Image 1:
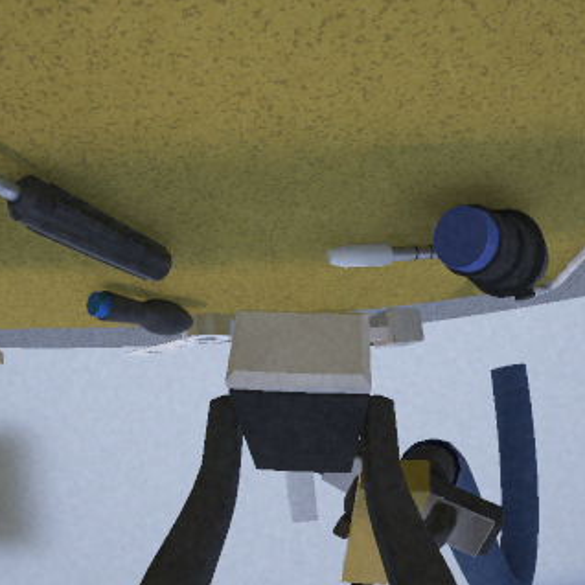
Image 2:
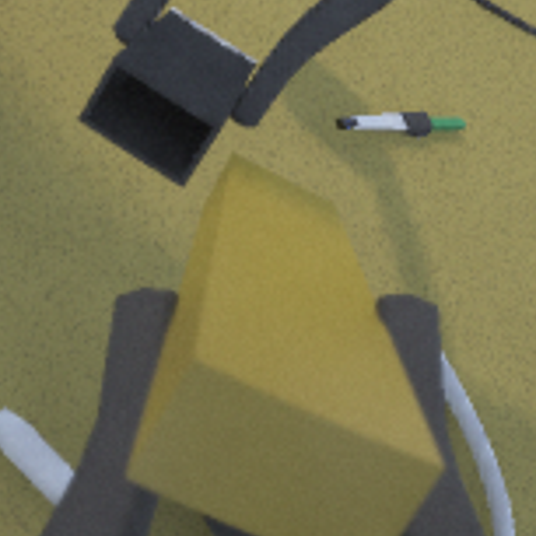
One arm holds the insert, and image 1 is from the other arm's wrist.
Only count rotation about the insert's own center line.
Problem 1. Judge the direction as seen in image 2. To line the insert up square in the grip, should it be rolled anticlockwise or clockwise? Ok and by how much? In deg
Anticlockwise, 26.5 degrees
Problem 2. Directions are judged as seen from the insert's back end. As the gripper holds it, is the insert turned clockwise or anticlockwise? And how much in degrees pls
Clockwise, 26.5 degrees
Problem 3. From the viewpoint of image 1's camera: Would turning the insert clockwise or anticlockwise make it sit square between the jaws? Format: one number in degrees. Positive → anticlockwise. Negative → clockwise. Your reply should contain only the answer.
-26.5
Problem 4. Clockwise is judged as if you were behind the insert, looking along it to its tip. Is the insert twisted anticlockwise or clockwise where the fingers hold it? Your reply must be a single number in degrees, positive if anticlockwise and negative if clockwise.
-26.5
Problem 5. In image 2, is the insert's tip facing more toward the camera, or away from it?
Away
